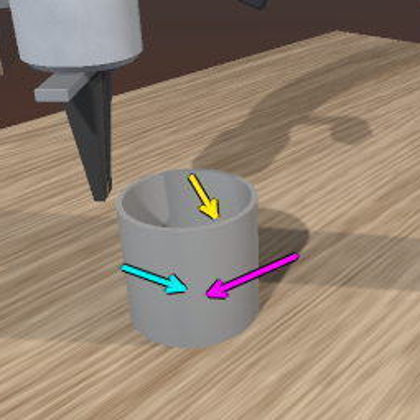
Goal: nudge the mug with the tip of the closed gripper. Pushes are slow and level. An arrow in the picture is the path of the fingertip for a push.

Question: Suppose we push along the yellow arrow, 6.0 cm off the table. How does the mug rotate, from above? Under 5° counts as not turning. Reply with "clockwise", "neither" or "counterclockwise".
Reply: clockwise
